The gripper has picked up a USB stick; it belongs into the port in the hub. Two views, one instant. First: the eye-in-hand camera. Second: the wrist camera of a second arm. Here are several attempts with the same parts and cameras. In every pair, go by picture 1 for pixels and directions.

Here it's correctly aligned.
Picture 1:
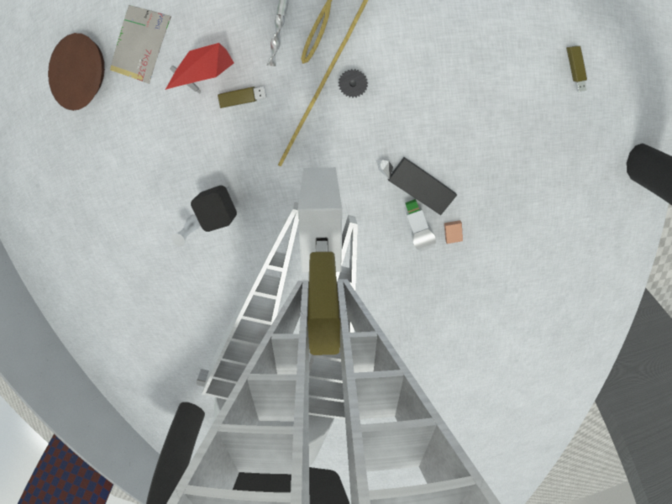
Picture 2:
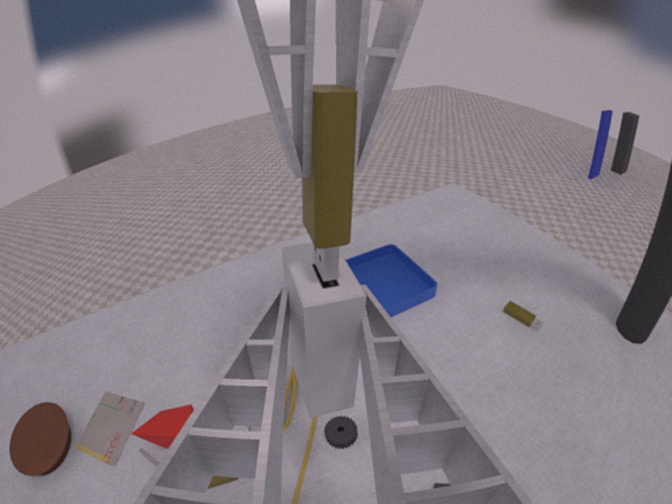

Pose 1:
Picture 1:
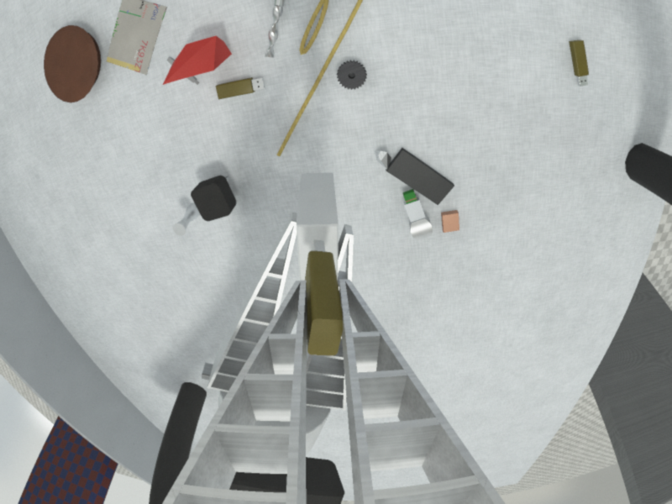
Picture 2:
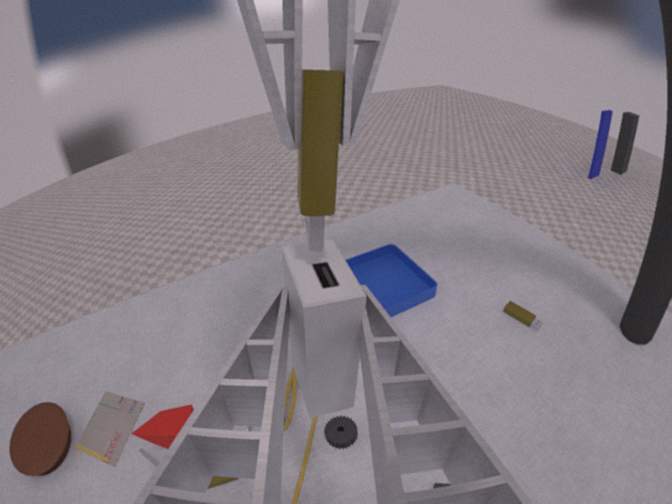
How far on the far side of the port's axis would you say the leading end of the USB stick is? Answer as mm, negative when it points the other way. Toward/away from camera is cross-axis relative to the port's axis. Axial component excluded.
-9.5
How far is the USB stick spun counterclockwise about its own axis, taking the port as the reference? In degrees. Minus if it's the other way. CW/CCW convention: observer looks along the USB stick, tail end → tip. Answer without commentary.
-9
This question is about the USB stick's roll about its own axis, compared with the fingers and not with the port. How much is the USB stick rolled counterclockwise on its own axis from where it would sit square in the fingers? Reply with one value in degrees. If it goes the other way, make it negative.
-9
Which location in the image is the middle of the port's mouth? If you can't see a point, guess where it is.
[319, 261]
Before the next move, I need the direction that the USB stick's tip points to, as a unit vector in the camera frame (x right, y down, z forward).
[-0.09, -0.52, 0.85]

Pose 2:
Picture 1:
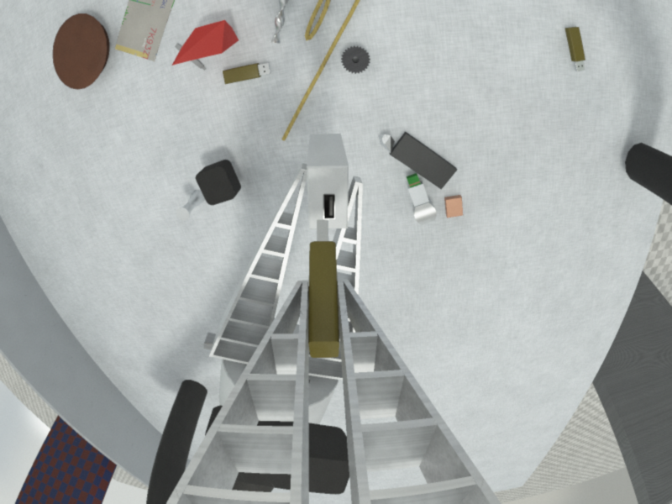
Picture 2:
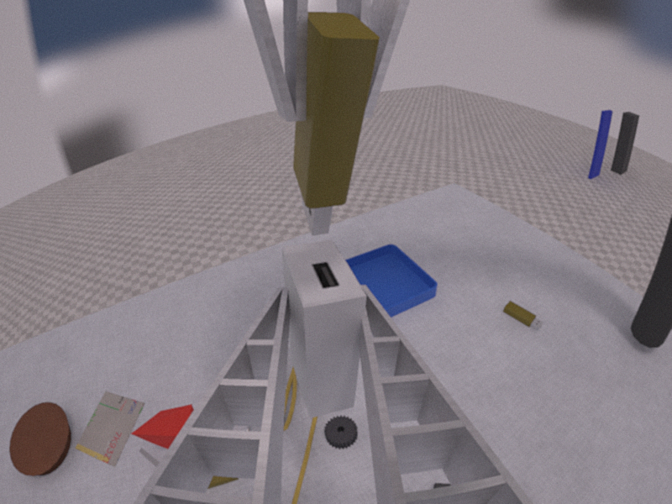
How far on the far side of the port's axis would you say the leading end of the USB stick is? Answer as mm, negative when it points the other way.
0.4
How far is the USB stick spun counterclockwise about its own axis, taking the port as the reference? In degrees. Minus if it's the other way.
0
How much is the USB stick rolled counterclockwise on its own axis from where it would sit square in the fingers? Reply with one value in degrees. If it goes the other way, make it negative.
0
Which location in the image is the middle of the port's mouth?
[329, 206]
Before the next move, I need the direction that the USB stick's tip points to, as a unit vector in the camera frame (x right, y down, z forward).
[-0.03, -0.81, 0.59]

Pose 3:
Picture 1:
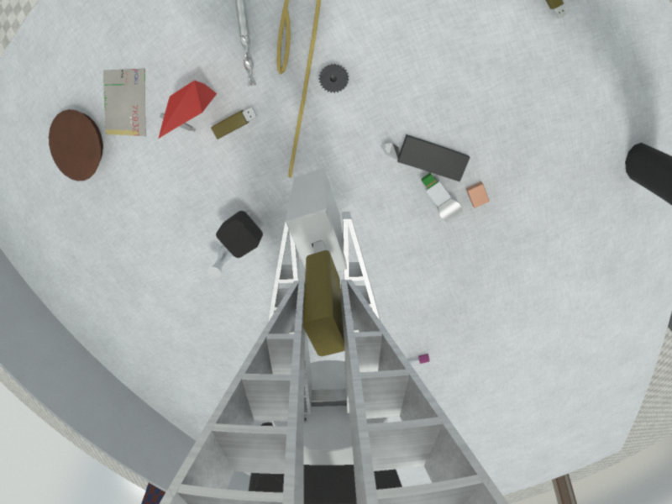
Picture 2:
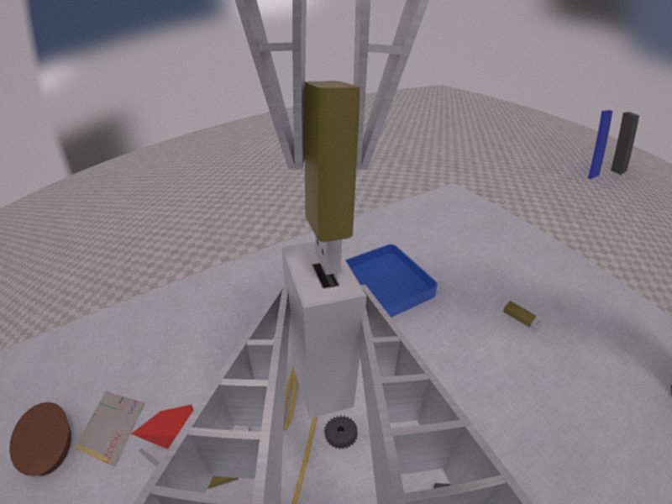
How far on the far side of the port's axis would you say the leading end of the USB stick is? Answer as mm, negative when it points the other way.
-2.2
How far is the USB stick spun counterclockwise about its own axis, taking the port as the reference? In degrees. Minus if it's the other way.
1
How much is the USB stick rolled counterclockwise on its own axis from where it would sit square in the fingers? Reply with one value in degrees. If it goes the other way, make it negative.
17
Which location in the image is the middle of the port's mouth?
[321, 253]
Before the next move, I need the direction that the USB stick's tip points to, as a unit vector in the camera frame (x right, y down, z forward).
[-0.05, -0.50, 0.86]

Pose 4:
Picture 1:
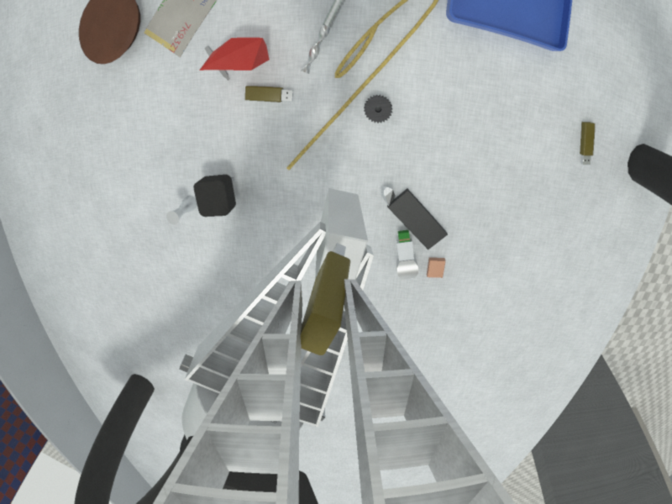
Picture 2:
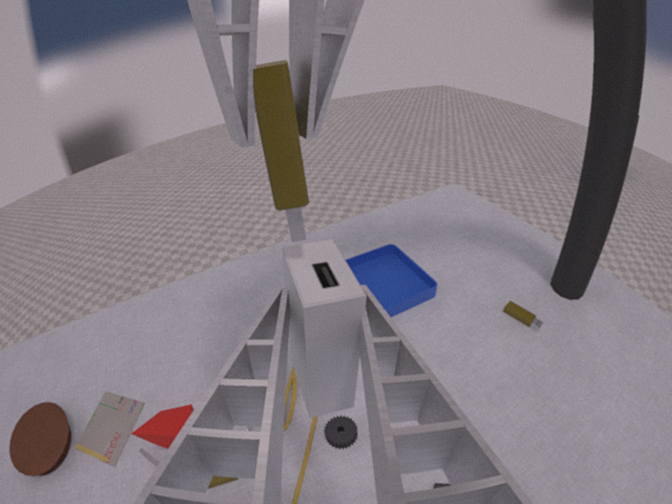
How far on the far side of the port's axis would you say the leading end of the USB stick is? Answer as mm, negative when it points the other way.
-14.5
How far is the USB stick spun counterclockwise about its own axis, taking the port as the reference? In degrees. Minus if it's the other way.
-9
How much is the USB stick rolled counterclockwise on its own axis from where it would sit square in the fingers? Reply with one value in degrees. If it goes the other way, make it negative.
-23
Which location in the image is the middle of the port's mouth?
[339, 273]
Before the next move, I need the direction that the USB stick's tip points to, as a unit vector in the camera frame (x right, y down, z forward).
[0.11, -0.47, 0.88]
